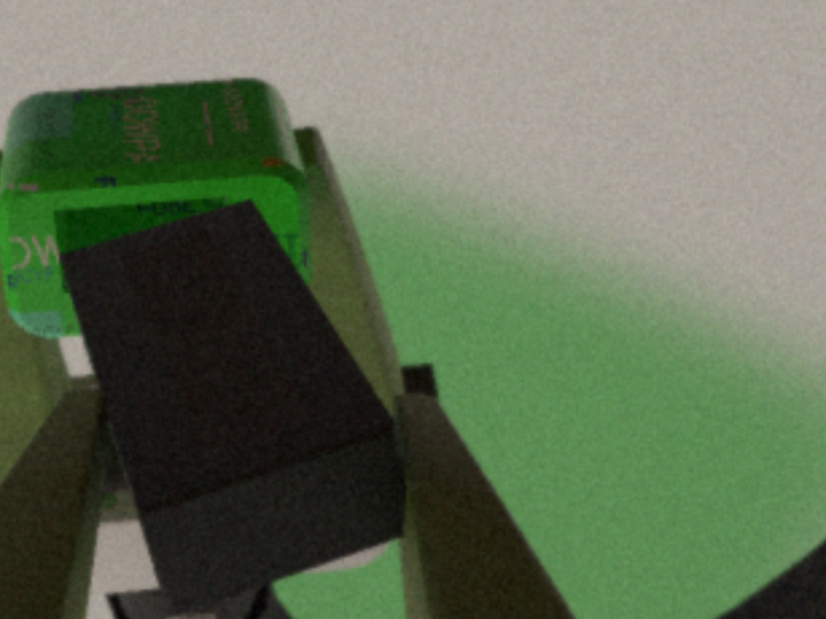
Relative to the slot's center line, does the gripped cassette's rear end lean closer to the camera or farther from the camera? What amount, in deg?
Closer, 3°
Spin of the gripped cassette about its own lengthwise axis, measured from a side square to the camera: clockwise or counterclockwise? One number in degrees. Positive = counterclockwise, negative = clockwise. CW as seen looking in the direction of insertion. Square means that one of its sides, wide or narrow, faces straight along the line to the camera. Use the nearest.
-9
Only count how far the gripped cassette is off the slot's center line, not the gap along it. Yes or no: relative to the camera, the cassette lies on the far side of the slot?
No
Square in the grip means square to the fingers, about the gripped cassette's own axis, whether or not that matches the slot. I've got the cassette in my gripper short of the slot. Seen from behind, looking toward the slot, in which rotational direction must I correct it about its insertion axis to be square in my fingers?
Clockwise
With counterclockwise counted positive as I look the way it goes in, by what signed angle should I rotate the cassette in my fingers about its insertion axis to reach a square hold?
-12°
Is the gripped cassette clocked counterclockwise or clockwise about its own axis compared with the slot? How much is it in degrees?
Counterclockwise, 8°
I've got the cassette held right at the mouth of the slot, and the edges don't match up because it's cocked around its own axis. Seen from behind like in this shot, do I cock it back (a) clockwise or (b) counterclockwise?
a
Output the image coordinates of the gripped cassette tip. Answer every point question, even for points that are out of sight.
(166, 270)
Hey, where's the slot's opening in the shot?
(145, 245)
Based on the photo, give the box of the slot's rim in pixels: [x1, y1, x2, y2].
[53, 196, 234, 294]
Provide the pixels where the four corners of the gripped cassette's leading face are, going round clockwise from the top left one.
(63, 255), (246, 201), (263, 284), (86, 338)
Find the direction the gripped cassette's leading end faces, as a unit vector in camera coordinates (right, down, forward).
[-0.28, -0.40, 0.87]
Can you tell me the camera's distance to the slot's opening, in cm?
20.4 cm
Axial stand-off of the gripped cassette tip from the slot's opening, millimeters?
26.7 mm
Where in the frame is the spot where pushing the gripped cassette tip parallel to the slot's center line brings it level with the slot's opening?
(159, 174)
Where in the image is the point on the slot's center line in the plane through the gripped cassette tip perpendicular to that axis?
(150, 348)
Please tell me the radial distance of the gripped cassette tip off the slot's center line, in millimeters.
12.2 mm
